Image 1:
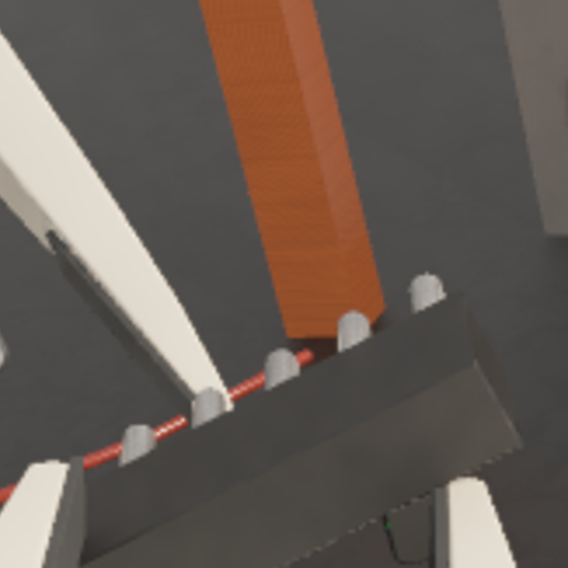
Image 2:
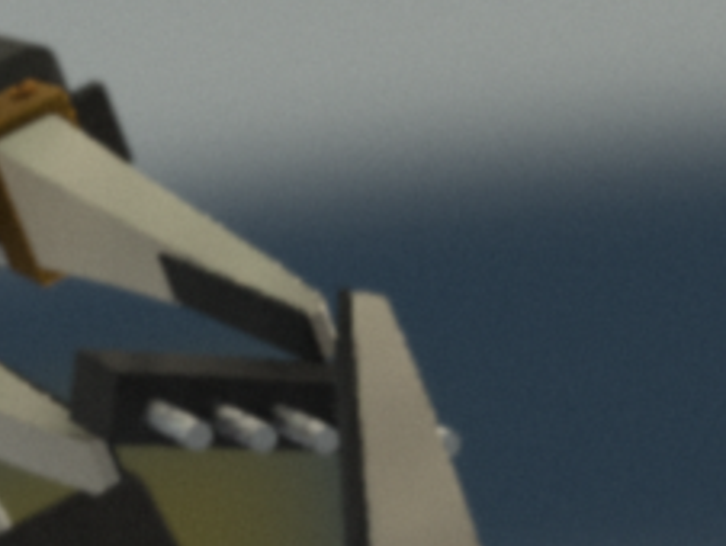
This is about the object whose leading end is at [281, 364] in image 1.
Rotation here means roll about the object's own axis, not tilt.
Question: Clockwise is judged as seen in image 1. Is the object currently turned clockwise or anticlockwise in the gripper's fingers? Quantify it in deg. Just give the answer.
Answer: 31 deg anticlockwise

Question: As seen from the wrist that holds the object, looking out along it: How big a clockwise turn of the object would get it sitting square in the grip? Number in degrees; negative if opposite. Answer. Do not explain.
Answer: 31

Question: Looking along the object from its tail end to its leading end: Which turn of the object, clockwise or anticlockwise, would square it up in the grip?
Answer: clockwise
